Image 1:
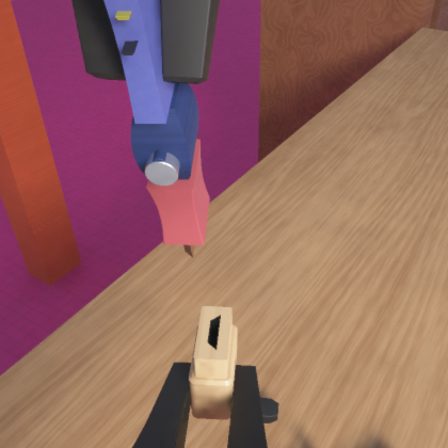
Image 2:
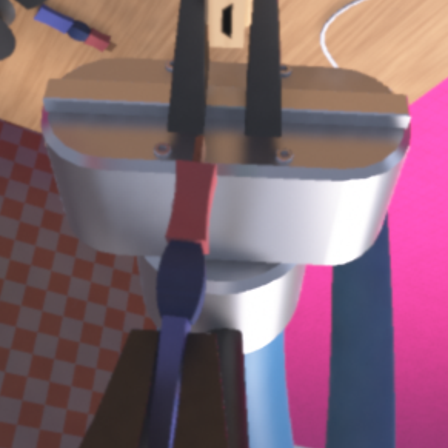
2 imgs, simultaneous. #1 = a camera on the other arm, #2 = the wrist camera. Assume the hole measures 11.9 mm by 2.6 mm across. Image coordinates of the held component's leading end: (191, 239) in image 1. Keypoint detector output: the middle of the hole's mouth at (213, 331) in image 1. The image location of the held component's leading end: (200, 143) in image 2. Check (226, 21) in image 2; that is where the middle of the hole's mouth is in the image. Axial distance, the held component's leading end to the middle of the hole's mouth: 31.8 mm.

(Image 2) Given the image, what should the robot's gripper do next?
Swing the held component's rear end 3° right and 14° toward the camera, pivoting on its leading end. Shift the held component 4 mm right and 3 mm toward the camera. Then push it straight in.
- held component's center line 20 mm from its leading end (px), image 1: (176, 169)
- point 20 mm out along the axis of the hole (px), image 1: (212, 273)
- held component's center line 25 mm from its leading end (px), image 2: (185, 262)
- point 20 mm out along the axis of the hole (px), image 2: (222, 90)
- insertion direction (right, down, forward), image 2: [0.05, -0.83, 0.55]
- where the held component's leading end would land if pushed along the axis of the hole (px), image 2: (209, 29)
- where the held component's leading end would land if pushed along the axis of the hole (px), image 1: (197, 339)
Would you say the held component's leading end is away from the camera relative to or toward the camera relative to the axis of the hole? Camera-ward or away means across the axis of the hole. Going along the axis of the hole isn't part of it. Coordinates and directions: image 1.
toward
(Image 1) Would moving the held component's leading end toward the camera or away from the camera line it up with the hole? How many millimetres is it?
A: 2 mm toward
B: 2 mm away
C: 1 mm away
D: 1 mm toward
B
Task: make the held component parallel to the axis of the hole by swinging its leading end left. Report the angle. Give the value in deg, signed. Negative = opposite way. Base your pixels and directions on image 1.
+6
